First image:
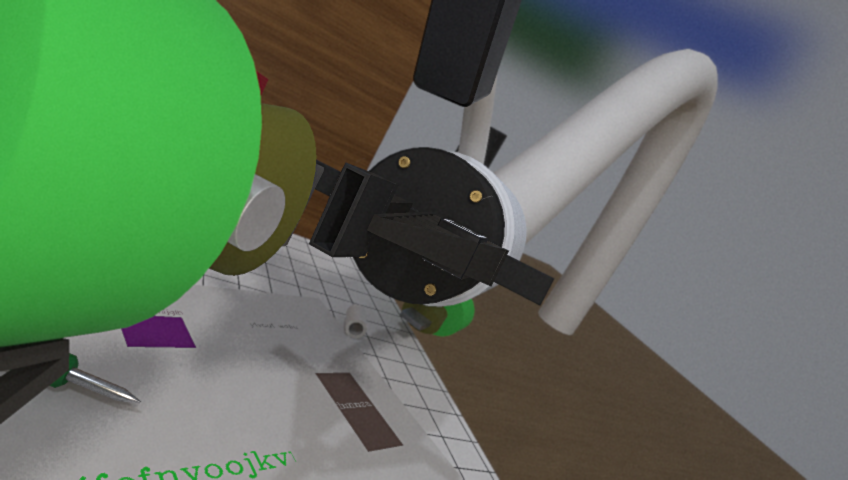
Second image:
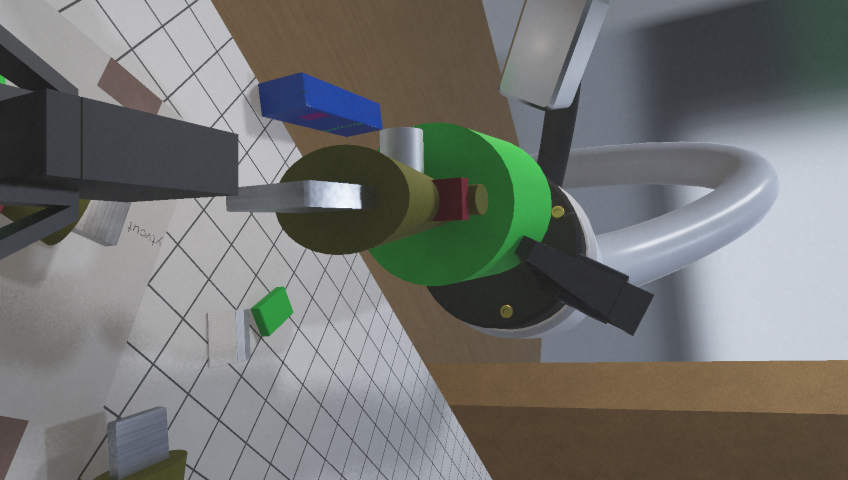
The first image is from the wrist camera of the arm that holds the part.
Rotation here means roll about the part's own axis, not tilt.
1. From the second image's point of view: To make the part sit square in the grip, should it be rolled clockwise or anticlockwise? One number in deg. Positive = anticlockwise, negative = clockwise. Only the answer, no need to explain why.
-26
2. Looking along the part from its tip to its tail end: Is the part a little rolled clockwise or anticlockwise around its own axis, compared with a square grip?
Anticlockwise
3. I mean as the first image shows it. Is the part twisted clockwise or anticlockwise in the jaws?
Clockwise
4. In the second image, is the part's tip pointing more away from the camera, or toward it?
Toward
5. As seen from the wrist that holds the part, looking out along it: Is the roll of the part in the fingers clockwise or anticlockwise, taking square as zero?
Clockwise
